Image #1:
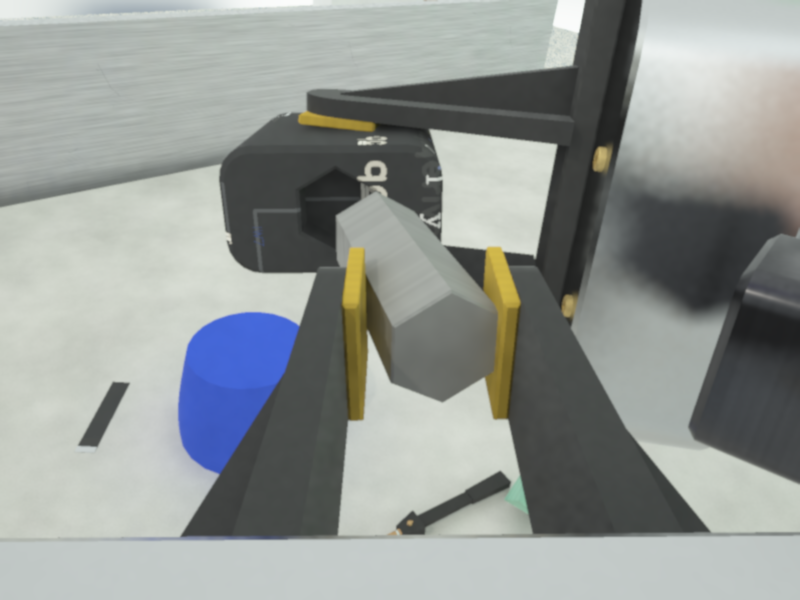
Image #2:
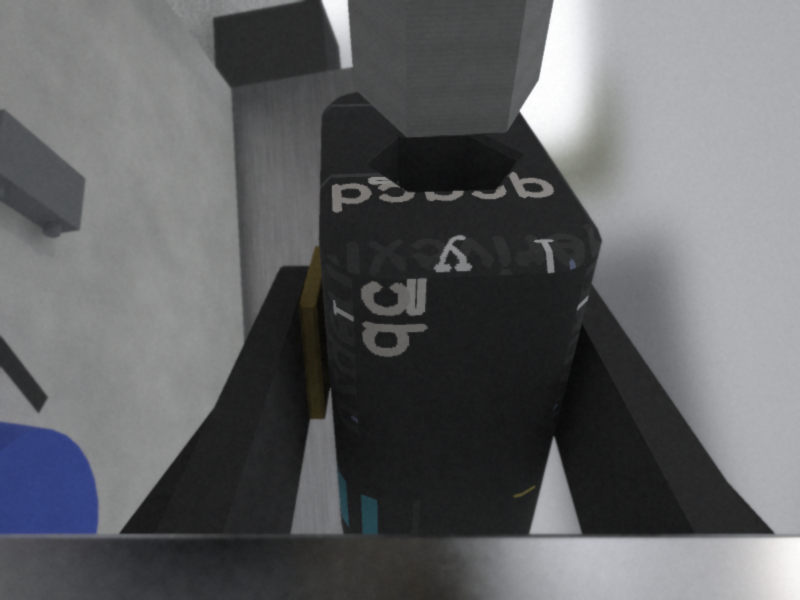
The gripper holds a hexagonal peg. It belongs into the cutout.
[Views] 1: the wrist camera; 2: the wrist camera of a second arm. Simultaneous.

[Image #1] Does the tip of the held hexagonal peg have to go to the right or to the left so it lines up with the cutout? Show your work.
Tip at (375, 234), cutout at (337, 212)
Gap along the axis ≈ 11.3 mm
Pushed straight in, it lands at (376, 218)
Its miss has a component of 39.8 px to the right
Scale that way ≈ 4.63 px/mm
Offset = 39.8 / 4.63 = 8.6 mm
So: left

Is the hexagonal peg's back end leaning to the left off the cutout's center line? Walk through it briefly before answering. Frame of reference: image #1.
Tip at (375, 234)
30 mm back along its center line: (416, 300)
If it were straight, that would be at (369, 295)
The difference has a component of 47.4 px to the right
At about 6.3 px/mm, that's 47.4 / 6.3 = 7.5 mm
Its back end leans asin(7.5 / 30) = 14° that way, so its tip points to the left
So: no
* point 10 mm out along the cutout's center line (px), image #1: (333, 226)
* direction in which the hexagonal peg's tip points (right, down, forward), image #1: [-0.25, -0.44, 0.86]
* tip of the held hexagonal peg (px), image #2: (446, 87)
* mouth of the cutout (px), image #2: (442, 156)
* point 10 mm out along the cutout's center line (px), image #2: (447, 72)
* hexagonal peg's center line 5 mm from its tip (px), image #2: (449, 39)
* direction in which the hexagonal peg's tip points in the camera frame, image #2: [0.01, 0.61, 0.79]
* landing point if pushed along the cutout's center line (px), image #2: (440, 190)

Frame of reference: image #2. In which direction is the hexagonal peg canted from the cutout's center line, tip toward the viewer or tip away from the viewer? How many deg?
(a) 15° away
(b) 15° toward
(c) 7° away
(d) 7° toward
a

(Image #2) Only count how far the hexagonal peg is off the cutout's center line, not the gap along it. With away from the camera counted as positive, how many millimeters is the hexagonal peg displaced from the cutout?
-8.6 mm
